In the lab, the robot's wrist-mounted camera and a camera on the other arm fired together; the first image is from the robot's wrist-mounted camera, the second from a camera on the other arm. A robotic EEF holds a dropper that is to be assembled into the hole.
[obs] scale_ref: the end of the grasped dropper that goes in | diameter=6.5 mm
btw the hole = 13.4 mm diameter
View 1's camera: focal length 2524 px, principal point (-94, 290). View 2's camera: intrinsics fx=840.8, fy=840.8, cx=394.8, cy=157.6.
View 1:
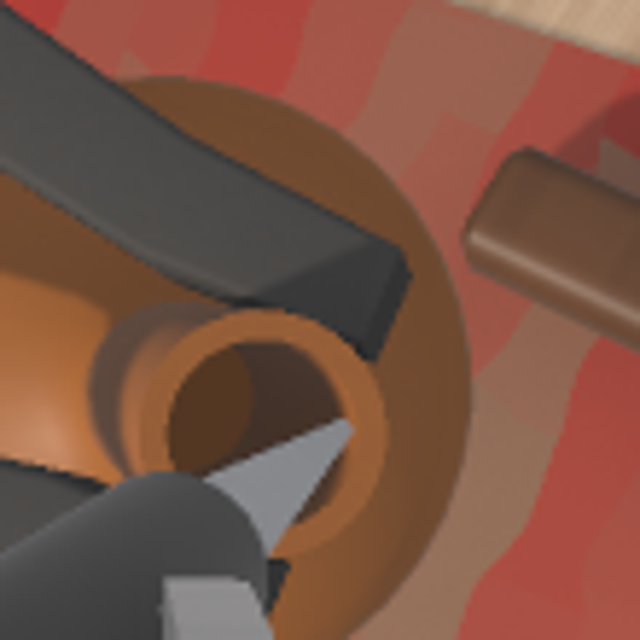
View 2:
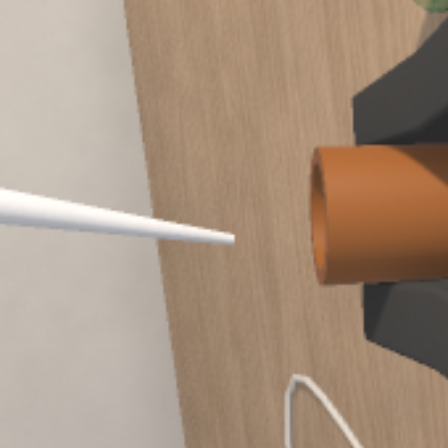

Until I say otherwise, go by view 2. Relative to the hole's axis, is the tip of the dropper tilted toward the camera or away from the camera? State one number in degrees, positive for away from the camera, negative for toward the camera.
15

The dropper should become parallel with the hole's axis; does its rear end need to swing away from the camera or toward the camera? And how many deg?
Away, 15 deg

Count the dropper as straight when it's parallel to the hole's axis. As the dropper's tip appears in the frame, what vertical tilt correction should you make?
Tip tilted up

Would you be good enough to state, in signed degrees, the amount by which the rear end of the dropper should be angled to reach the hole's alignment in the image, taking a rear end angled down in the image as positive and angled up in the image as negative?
+11°

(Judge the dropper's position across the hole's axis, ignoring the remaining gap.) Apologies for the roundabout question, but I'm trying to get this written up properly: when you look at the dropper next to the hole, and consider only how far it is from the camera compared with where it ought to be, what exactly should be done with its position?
Move it closer to the camera

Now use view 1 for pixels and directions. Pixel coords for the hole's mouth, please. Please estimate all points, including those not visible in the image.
(262, 434)

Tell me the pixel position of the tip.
(342, 429)

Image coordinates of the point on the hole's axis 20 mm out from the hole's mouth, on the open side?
(308, 455)

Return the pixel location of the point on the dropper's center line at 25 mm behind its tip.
(276, 483)

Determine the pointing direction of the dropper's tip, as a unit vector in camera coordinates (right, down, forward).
[0.31, -0.07, 0.95]

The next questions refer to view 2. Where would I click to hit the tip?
(233, 239)

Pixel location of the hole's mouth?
(318, 216)

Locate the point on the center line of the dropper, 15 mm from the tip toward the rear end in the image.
(110, 222)

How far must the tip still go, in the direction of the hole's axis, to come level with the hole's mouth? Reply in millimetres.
10 mm

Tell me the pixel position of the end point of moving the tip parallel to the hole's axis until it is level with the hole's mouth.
(315, 235)

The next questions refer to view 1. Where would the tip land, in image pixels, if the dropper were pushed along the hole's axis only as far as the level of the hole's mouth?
(316, 420)
